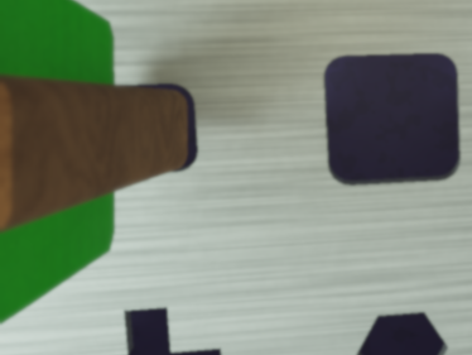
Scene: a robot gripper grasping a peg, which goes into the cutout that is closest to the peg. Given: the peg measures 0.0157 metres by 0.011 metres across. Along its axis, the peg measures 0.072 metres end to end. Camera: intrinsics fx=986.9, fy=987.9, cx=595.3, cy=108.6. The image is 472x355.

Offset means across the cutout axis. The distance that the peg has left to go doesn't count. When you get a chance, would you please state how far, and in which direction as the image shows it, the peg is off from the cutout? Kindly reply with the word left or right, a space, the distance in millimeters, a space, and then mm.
right 1.9 mm
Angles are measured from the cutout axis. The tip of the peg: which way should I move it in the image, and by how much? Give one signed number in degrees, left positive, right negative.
-2°
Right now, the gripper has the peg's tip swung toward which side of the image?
Left
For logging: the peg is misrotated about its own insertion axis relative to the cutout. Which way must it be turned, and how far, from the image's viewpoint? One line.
counterclockwise 2 degrees
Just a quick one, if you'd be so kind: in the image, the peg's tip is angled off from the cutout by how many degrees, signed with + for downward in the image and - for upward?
+9°
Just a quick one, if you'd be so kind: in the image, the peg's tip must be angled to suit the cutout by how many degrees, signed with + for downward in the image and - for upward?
-9°
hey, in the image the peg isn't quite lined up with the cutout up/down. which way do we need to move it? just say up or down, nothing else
down
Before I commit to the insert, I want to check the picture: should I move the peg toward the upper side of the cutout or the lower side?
Move it toward the lower side in the picture.
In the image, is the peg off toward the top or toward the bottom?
Top
